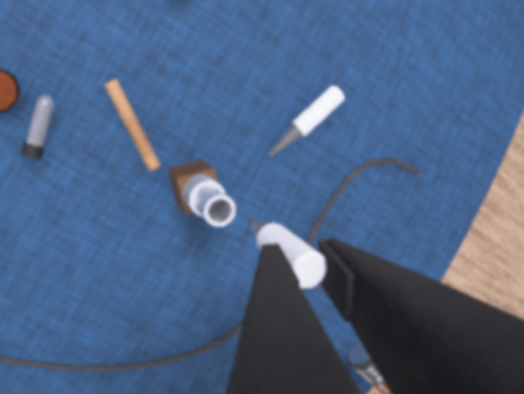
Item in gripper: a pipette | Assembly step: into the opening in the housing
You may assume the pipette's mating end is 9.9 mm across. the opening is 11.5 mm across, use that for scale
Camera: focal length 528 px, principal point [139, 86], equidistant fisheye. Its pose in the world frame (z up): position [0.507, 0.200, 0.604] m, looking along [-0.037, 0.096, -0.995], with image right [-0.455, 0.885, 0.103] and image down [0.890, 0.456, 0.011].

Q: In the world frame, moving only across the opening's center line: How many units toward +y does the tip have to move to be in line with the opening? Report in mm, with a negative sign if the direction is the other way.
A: -2.3

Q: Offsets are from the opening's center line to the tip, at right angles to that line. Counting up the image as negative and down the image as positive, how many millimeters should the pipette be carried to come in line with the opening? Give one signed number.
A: +3.7 mm

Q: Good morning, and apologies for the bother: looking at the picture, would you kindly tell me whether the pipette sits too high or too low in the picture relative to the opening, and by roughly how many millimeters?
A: Too high, by 3.7 mm

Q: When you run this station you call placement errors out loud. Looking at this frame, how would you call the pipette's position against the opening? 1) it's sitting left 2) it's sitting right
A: 2

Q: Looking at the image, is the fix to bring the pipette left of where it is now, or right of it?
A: The fix is to bring it left.

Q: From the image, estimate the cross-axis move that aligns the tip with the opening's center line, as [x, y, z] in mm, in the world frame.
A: [5.4, -2.3, 0.0]

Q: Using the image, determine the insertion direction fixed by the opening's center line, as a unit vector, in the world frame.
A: [0.00, 0.00, -1.00]

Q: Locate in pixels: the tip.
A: [251, 221]

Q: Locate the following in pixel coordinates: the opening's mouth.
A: [220, 210]

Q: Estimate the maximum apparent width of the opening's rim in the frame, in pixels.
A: 24 px

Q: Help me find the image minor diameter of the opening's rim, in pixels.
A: 23 px

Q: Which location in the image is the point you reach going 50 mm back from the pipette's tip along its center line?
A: [297, 260]

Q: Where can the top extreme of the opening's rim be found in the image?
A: [220, 199]

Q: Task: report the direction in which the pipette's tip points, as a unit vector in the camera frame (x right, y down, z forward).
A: [-0.09, -0.01, 1.00]

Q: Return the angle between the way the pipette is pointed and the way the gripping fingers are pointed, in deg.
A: 10 degrees

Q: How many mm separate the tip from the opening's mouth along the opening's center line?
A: Can't tell exactly at this size: roughly 16 to 43 mm. A closer look would help.

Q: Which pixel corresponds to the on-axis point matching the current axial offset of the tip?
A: [241, 230]

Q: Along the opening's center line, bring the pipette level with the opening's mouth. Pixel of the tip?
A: [229, 202]
